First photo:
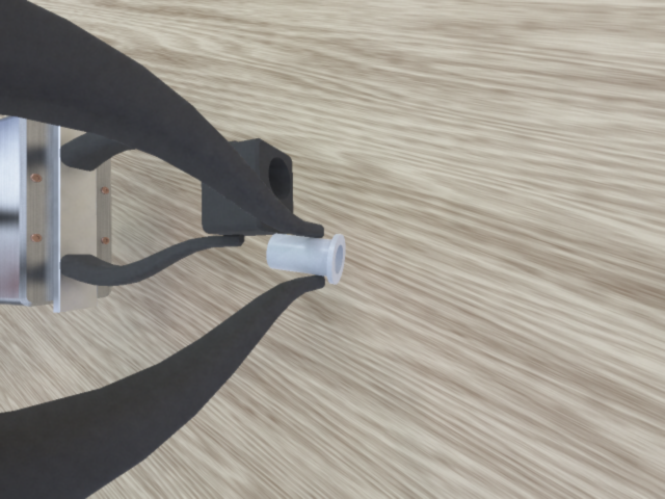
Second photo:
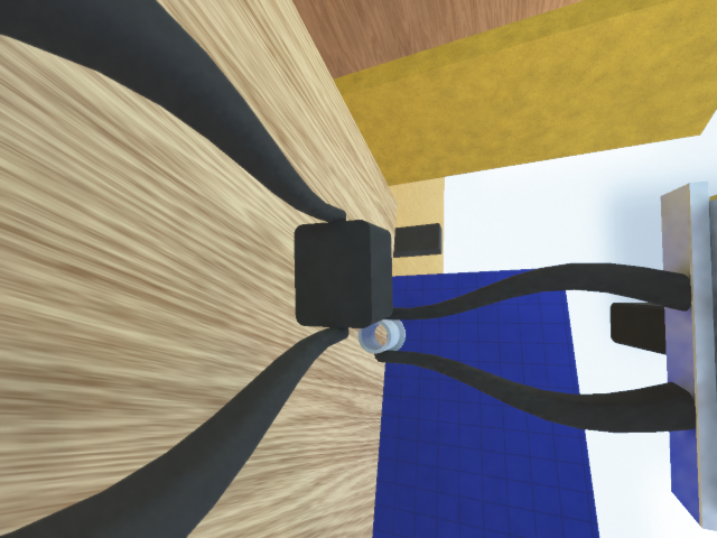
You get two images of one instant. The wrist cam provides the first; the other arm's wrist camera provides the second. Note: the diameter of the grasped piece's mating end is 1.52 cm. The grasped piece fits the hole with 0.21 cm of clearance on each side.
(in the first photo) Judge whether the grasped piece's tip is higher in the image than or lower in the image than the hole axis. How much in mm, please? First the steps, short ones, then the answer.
Tip at (274, 251), hole at (280, 178)
Gap along the axis ≈ 1.5 mm
Pushed straight in, it lands at (272, 251)
Its miss has a component of 71.5 px toward the bottom of the picture
Scale that way ≈ 2.26 px/mm
Offset = 71.5 / 2.26 = 31.6 mm
Final answer: lower, 31.6 mm
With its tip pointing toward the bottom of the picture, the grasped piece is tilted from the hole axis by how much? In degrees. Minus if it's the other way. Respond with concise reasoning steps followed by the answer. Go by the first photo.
Tip at (274, 251)
20 mm back along its center line: (318, 256)
If it were straight, that would be at (317, 249)
The difference has a component of 7.4 px toward the bottom of the picture
At about 2.4 px/mm, that's 7.4 / 2.4 = 3.1 mm
Its tail end leans asin(3.1 / 20) = 9° that way, so its tip points toward the top of the picture
Final answer: -9
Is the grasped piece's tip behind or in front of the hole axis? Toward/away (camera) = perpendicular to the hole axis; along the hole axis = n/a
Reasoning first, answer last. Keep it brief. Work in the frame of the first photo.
The first photo: tip at (274, 251), hole at (280, 178)
The second photo: tip at (374, 336), hole at (354, 262)
Let g be the gap along the axis, d the offset away from the first photo's camera, and s the offset downward in the first photo
s ≈ 31.7 mm
In the first photo it looks -7.1 mm out along the axis: 0.87 g + 0.49 d - 0.06 s = -7.1
In the second photo it looks 10.9 mm out along the axis: 0.37 g - 0.93 d - 0.06 s = 10.9
Solving: g = 1.5 mm, d = -13.2 mm
Final answer: in front
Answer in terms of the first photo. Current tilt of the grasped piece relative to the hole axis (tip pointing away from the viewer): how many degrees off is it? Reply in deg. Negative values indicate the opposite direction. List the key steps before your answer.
Tip at (274, 251)
20 mm back along its center line: (318, 256)
If it were straight, that would be at (317, 249)
The difference has a component of 1.6 px away from the viewer
At about 1.04 px/mm, that's 1.6 / 1.04 = 1.5 mm
Its tail end leans asin(1.5 / 20) = 4° that way, so its tip points toward the viewer
Final answer: -4
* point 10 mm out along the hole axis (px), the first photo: (299, 176)
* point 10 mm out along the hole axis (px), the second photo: (362, 262)
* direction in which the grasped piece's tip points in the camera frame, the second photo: [-0.26, -0.15, -0.95]
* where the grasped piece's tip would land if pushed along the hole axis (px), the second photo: (373, 336)
